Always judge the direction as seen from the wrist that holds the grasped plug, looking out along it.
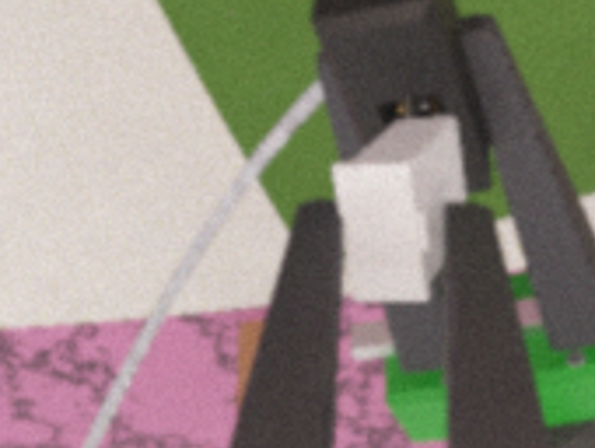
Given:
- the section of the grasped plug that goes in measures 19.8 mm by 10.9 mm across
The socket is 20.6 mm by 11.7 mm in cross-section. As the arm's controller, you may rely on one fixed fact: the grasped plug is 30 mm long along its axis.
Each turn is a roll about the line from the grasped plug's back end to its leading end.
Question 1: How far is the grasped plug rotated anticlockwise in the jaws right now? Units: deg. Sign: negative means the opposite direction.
9
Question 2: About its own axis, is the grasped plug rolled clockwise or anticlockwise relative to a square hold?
Anticlockwise
